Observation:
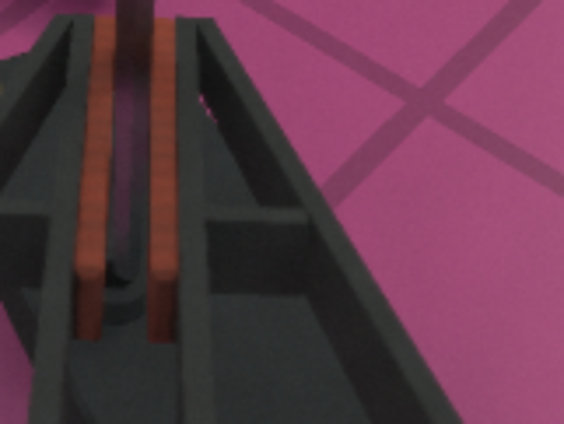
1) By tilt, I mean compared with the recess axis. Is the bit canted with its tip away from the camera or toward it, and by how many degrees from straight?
Tip away from the camera, 20°

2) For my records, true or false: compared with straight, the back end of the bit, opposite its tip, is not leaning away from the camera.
True

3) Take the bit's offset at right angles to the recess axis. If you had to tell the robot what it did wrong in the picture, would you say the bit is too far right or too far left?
I'd say it's too far right.

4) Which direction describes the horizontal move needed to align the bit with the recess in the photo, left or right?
Left

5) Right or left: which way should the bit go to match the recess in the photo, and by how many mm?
Left, 1.1 mm
